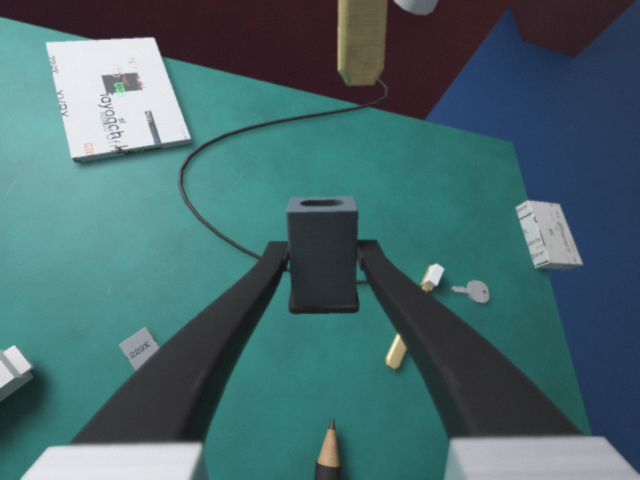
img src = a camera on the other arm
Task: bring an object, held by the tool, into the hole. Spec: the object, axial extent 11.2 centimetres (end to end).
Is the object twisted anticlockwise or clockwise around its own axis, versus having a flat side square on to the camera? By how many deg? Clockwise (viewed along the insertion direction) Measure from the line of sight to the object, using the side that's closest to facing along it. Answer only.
6.8° anticlockwise
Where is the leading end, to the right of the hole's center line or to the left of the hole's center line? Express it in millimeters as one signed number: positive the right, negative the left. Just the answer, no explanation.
12.0
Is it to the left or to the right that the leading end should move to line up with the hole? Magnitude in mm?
12.0 mm left
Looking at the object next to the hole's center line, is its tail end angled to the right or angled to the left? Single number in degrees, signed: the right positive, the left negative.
0.1
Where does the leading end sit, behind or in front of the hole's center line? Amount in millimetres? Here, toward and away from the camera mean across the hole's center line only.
5.7 mm behind
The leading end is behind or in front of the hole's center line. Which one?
Behind
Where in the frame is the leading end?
[360, 84]
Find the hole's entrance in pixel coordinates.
[322, 203]
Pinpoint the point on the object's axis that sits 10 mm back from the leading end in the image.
[361, 46]
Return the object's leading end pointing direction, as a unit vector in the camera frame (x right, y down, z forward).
[0.02, 0.92, 0.40]
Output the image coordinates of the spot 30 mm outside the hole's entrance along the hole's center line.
[320, 106]
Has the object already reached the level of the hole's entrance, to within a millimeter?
No
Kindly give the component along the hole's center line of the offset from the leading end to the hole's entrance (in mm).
35.9
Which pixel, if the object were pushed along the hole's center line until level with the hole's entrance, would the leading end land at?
[357, 198]
